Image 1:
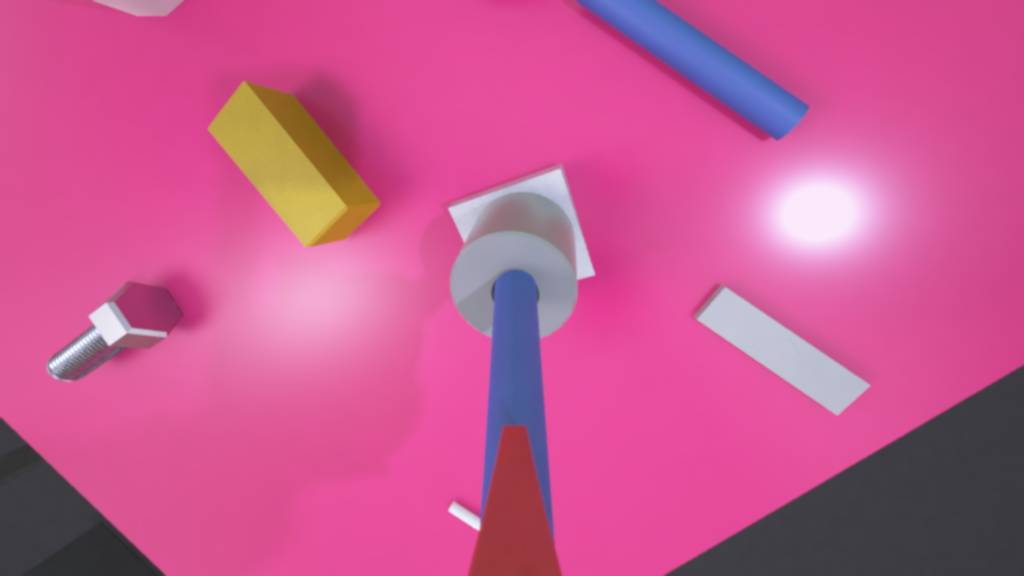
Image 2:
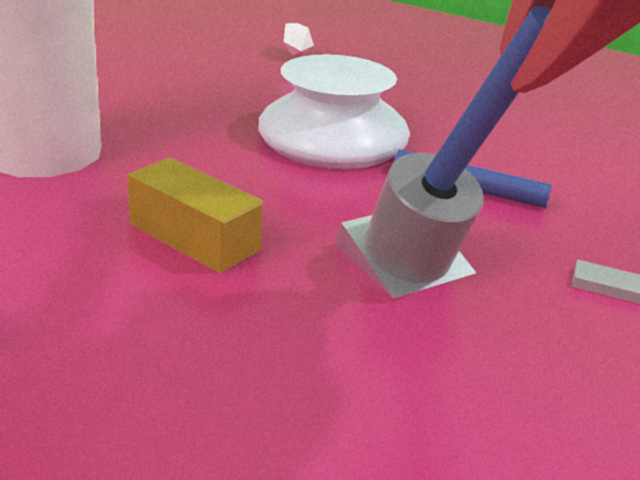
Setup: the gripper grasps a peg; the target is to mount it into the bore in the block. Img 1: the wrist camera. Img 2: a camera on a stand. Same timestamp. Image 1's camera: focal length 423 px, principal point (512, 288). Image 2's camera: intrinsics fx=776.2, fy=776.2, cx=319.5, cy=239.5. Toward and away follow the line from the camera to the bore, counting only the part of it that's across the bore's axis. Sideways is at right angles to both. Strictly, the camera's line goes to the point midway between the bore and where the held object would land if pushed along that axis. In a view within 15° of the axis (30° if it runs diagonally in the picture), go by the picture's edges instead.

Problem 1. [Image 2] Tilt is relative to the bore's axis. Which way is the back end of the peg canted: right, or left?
It's canted right.
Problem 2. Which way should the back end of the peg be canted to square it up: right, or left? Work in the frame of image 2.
It should be canted left.
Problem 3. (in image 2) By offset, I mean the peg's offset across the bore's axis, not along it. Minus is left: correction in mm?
2 mm
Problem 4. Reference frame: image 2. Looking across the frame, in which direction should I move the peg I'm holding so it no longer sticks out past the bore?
To the right.
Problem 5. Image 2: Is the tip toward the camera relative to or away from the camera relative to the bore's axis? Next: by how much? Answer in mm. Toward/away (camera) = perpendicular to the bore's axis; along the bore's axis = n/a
Away, 3 mm
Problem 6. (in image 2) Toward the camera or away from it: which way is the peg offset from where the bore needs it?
Away
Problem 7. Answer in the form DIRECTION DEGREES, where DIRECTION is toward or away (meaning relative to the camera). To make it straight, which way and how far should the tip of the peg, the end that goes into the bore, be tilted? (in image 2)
toward 2
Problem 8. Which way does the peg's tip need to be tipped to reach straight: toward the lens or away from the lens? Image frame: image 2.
Toward the lens, by 2°.
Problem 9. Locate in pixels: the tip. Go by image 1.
(515, 286)
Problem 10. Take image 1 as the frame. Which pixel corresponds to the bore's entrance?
(515, 294)
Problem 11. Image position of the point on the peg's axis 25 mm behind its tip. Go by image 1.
(515, 335)
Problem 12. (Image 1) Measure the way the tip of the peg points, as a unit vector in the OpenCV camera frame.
[0.00, -0.58, 0.81]
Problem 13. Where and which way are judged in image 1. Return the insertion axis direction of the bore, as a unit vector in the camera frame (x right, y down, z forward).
[0.11, -0.50, 0.86]
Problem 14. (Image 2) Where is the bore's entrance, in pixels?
(439, 186)
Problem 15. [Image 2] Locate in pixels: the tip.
(438, 178)
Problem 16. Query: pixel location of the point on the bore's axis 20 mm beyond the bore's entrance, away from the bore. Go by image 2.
(454, 153)
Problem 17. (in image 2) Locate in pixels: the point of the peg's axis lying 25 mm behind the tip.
(464, 141)
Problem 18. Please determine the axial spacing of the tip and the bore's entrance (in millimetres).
1 mm
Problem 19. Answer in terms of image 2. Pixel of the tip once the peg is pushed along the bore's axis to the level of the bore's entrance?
(438, 180)
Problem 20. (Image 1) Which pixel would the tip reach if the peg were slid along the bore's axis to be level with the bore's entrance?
(515, 285)
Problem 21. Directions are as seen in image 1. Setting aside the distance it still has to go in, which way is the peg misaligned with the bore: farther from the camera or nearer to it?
Nearer
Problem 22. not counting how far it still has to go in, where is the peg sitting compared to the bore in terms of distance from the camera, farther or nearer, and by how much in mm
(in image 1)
nearer, 4 mm
